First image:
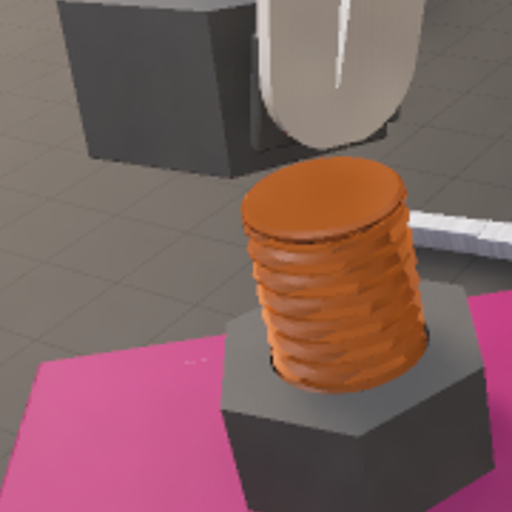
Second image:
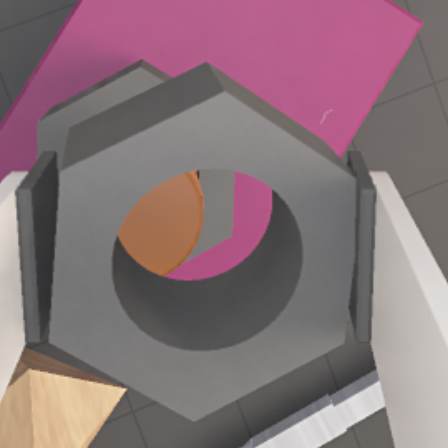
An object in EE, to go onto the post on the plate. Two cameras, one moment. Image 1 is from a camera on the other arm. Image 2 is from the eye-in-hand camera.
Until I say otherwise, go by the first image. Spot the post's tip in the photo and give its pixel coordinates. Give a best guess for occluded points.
(322, 192)

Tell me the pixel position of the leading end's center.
(247, 121)

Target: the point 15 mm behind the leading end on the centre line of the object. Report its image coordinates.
(232, 13)

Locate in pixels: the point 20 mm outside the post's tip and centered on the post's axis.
(297, 57)

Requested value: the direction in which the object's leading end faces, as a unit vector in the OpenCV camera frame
[0.04, 0.89, 0.46]

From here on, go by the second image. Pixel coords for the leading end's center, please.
(193, 204)

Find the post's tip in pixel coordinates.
(132, 216)

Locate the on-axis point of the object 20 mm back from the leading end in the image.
(208, 260)

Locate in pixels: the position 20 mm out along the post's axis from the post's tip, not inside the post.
(128, 256)

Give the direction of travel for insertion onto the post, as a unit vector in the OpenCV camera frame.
[-0.12, -0.05, 0.99]

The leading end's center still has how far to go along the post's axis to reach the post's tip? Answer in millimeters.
9.6 mm

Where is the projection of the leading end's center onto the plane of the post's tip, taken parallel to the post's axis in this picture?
(190, 189)

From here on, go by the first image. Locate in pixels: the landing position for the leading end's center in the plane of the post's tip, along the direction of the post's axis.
(260, 182)

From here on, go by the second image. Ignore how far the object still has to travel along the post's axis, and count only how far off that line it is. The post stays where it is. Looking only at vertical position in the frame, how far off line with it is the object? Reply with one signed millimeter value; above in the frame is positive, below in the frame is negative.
+4.3 mm

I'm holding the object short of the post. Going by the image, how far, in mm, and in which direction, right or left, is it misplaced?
9.4 mm, right

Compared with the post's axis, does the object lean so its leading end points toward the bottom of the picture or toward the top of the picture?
up

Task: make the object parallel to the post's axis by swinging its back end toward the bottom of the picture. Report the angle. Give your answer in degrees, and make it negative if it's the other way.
-6

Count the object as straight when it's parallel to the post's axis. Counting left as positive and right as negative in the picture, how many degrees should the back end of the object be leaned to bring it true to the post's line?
3°

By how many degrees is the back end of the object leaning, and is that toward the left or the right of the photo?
3°, toward the right.

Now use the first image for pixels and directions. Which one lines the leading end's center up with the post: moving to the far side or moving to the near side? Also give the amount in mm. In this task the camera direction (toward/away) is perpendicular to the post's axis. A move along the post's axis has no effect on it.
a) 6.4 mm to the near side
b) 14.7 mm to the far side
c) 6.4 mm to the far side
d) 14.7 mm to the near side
a
